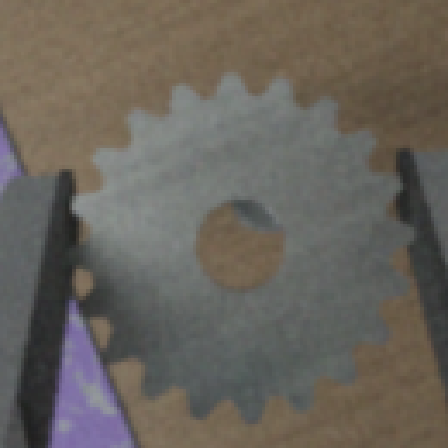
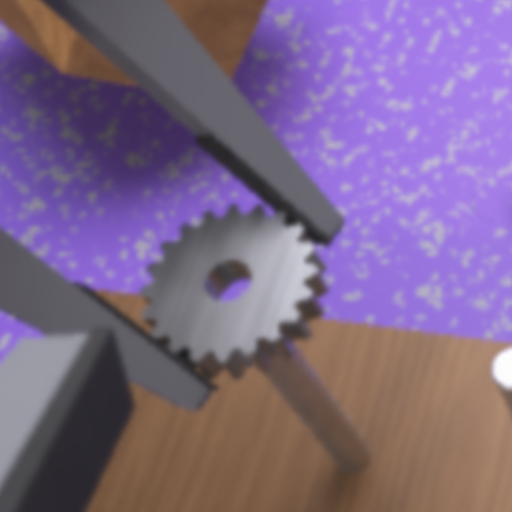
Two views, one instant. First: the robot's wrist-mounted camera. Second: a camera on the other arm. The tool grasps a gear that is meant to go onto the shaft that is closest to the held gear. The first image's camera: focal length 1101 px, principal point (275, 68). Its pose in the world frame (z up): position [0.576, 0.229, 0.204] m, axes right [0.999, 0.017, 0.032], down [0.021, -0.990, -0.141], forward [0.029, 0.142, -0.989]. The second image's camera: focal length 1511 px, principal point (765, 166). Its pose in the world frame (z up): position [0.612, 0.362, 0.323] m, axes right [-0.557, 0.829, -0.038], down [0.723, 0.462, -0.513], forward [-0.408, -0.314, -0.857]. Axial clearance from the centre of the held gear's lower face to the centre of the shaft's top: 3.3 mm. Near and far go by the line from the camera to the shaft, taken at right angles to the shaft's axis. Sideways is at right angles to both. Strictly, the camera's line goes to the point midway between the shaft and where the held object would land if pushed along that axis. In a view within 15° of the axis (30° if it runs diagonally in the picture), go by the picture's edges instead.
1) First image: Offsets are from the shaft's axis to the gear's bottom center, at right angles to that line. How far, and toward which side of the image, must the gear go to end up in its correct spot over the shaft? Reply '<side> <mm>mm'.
right 2.5mm
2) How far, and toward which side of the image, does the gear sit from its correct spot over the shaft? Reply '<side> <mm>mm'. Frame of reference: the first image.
left 2.5mm
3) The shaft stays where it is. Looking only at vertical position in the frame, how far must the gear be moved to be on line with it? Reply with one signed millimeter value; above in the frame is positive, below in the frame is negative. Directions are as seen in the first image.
+4.3 mm
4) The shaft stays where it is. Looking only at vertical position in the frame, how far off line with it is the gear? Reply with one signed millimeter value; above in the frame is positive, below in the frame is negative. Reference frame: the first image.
-4.3 mm
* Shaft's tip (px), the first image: (268, 194)
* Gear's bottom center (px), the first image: (241, 244)
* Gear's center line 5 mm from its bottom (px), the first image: (241, 245)
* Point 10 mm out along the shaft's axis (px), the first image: (272, 190)
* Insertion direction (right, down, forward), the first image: [-0.03, 0.14, 0.99]
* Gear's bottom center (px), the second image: (243, 300)
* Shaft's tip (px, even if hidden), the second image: (259, 333)
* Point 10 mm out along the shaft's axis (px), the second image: (238, 306)
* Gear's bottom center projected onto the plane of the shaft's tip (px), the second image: (250, 309)
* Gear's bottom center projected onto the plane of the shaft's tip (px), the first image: (241, 243)
